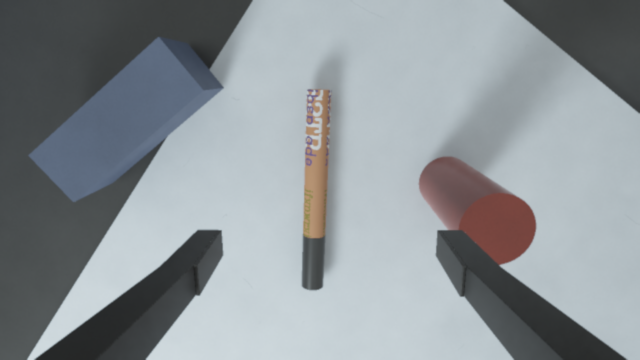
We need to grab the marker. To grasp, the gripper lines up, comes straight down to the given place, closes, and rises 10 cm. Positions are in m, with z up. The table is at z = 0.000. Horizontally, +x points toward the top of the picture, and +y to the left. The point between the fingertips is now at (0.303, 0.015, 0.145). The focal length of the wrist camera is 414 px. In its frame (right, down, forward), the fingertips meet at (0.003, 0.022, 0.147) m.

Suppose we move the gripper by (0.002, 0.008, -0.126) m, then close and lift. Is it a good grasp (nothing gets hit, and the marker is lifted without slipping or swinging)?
No.

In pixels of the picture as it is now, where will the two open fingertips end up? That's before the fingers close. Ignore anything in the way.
(257, 163) and (374, 163)
